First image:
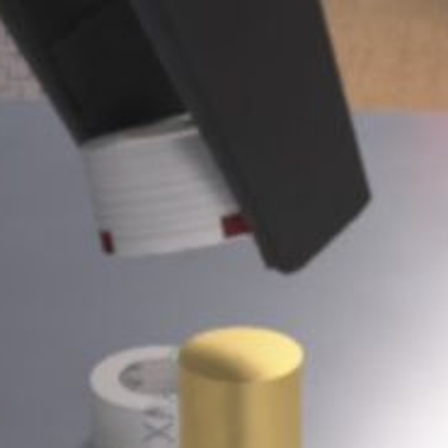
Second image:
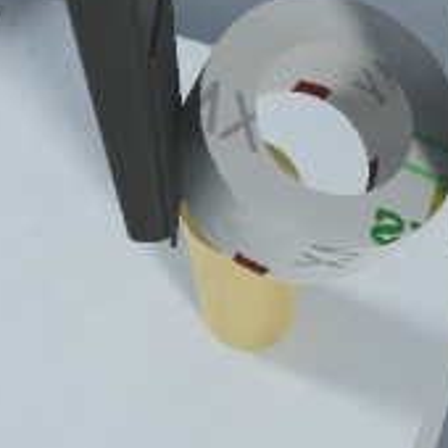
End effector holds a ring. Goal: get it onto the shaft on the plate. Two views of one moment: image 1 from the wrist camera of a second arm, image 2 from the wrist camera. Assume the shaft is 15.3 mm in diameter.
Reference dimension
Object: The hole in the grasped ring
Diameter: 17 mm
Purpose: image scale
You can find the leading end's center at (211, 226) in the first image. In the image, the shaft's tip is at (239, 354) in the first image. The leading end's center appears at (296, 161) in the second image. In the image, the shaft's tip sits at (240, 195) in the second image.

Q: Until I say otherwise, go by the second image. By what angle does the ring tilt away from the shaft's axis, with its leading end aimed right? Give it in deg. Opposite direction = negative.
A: -17

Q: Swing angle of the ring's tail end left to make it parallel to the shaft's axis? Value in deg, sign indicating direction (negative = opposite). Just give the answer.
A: 17

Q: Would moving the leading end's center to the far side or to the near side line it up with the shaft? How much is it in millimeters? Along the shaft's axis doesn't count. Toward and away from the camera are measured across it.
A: far side, 1.2 mm

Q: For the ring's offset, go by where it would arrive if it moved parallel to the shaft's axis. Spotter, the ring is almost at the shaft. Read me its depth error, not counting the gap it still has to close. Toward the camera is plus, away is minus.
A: +1.2 mm
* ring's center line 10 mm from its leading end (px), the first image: (195, 148)

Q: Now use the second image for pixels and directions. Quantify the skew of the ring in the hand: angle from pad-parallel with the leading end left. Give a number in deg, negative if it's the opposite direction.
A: 18
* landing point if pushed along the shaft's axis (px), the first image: (212, 334)
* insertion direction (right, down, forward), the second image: [-0.03, 0.30, 0.95]
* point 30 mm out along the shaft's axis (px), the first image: (238, 121)
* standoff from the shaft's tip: 14.5 mm
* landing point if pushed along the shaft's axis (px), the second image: (294, 204)

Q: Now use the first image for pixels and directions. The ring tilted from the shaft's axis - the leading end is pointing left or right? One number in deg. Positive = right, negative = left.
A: 11
